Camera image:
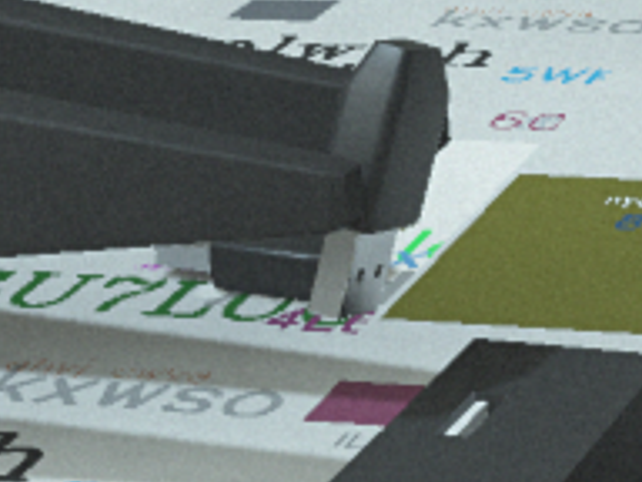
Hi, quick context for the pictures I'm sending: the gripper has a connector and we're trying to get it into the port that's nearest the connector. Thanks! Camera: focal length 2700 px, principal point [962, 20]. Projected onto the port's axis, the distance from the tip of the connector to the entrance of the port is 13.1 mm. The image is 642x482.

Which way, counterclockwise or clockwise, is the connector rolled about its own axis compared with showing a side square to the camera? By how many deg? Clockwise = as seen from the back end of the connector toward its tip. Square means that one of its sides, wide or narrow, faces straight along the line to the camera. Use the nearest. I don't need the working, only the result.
Clockwise, 23 degrees
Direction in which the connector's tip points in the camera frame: [-0.25, 0.96, 0.07]
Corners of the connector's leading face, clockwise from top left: [306, 311], [348, 300], [378, 310], [337, 321]
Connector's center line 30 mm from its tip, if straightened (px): [318, 91]
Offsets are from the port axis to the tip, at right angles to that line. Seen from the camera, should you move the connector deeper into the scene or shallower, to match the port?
Shallower
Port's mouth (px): [472, 413]
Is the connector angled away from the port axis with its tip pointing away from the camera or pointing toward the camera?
Toward
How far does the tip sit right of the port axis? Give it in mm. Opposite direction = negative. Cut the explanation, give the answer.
-14.8
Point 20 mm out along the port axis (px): [458, 270]
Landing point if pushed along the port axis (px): [353, 403]
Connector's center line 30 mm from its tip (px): [398, 86]
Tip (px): [343, 311]
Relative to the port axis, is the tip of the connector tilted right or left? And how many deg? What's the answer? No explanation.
Left, 19 degrees
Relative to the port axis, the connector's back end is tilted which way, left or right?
Right
